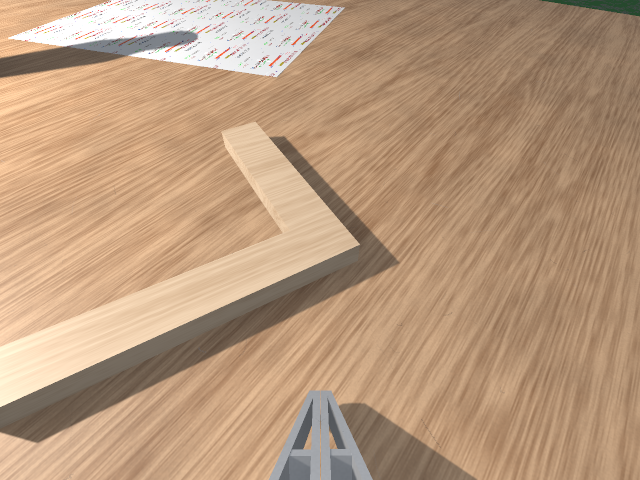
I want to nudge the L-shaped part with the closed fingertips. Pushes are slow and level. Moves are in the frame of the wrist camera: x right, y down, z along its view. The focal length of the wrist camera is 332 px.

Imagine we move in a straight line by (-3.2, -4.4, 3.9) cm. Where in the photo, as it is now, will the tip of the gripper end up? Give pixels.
(247, 257)

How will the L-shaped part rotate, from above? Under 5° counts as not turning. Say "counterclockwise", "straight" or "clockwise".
straight

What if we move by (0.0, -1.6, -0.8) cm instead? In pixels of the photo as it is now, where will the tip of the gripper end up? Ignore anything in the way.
(320, 359)

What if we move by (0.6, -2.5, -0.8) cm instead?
(340, 328)
